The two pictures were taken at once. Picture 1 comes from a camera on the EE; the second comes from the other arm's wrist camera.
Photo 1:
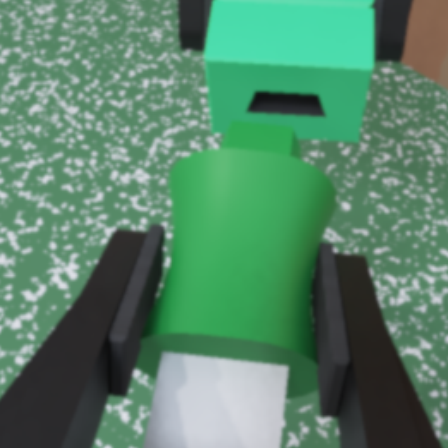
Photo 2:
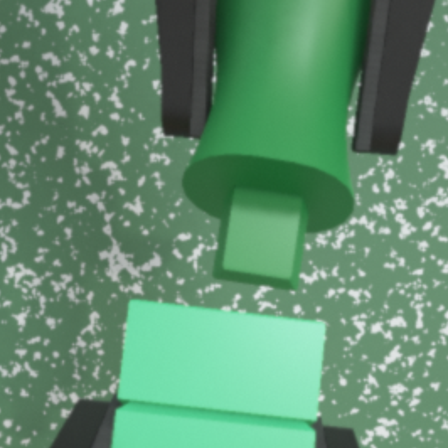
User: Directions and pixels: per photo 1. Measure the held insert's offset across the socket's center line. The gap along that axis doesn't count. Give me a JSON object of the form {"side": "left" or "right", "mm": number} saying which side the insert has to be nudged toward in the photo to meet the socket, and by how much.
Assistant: {"side": "right", "mm": 3.8}
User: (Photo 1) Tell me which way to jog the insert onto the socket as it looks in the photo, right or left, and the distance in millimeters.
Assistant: Right, 3.8 millimeters
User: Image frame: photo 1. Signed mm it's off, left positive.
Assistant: 3.8 mm
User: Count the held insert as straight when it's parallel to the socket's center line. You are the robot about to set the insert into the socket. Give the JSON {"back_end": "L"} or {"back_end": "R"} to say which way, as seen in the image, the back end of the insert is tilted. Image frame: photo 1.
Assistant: {"back_end": "L"}
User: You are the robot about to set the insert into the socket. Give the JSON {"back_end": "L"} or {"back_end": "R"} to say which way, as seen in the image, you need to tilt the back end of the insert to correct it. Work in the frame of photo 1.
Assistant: {"back_end": "R"}
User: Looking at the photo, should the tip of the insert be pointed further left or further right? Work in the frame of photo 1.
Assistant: It should be pointed further left.
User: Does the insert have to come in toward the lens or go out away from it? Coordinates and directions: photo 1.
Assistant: out
